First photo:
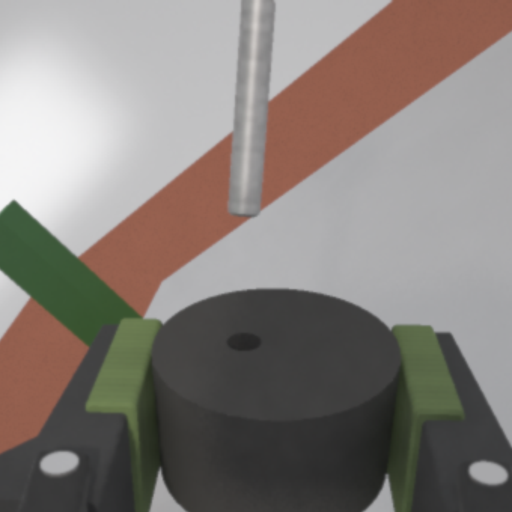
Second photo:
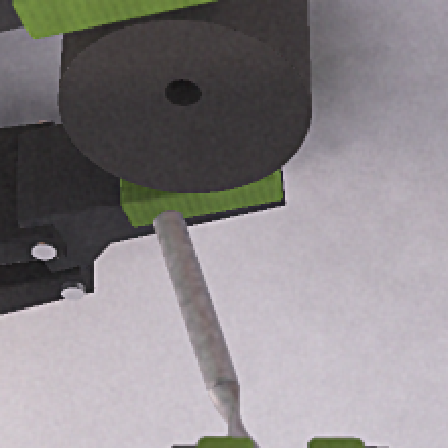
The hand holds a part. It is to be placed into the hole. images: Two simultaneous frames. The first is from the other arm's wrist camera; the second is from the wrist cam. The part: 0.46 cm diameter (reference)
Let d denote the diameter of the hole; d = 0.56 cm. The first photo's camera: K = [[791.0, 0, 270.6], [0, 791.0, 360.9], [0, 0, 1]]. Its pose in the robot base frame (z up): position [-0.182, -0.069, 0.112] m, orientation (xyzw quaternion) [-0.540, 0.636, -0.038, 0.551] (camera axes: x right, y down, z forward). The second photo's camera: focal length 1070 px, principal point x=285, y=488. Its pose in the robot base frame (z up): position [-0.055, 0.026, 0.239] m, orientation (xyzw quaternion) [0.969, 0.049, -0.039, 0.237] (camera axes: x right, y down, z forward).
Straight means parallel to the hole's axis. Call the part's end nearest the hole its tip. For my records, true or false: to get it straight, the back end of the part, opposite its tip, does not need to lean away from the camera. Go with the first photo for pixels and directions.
True
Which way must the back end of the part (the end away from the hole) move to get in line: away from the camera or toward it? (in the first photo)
Toward it
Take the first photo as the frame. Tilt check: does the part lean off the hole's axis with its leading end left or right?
Left
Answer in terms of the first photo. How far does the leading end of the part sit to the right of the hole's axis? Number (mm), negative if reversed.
0
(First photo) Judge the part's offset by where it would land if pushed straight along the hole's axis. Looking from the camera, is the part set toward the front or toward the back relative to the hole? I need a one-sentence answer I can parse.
It is set toward the front.
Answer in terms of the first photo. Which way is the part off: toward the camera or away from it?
Toward the camera, 2 mm.
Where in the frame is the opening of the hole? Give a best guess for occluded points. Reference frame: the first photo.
x=244, y=341
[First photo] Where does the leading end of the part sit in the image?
x=243, y=215
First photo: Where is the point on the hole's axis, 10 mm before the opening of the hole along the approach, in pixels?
x=243, y=286
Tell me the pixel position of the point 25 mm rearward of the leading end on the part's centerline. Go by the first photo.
x=256, y=28
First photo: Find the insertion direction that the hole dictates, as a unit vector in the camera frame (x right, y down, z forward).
[-0.02, 0.84, 0.54]
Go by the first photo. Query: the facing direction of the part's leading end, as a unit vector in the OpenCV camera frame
[-0.08, 0.96, 0.28]
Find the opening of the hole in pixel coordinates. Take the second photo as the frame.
x=182, y=93
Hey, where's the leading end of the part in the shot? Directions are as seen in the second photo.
x=167, y=218
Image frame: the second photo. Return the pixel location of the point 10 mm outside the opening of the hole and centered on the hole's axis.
x=181, y=146
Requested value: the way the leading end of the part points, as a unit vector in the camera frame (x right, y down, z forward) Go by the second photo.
[-0.30, -0.89, 0.33]
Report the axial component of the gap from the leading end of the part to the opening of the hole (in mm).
22 mm
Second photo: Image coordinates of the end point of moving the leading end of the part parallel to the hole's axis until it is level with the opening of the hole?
x=170, y=95
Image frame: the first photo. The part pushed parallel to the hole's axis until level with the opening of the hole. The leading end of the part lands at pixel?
x=244, y=348
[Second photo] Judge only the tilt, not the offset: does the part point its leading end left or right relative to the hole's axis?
Left
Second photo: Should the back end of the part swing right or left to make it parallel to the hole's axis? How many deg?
Left, 17°
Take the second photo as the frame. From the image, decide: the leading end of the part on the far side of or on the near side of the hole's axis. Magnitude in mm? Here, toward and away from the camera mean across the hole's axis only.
Far side, 1 mm
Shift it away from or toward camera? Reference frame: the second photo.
Toward
